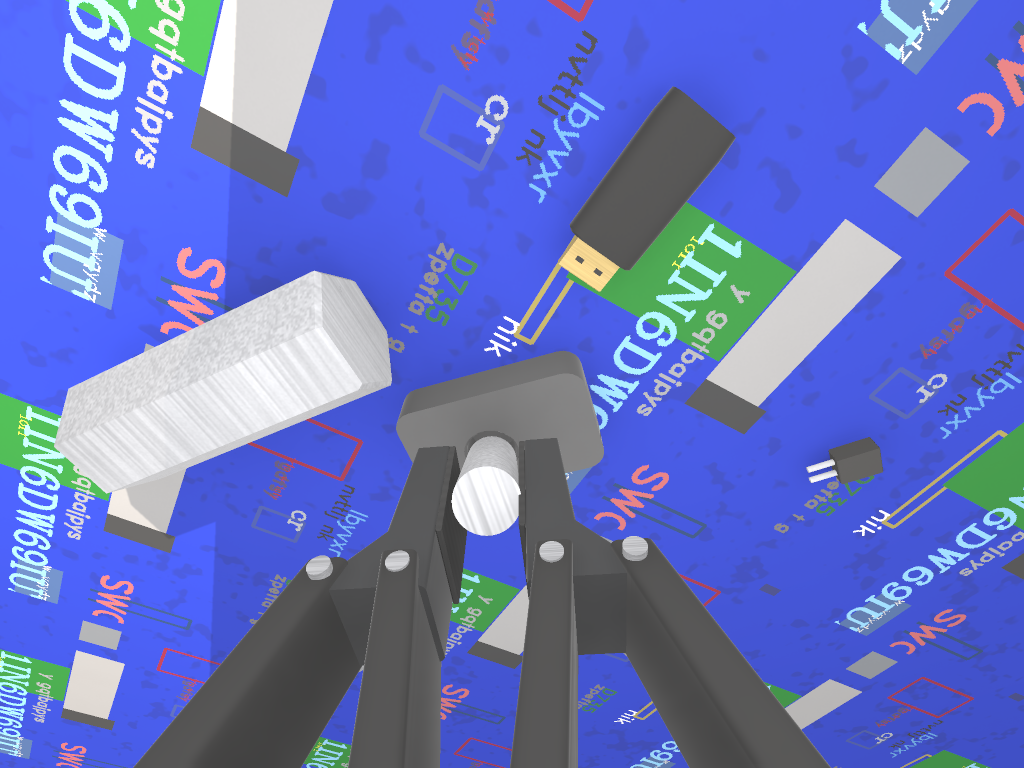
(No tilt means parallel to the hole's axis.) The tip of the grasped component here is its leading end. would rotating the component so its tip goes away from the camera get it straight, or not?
no
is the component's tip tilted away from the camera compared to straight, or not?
yes
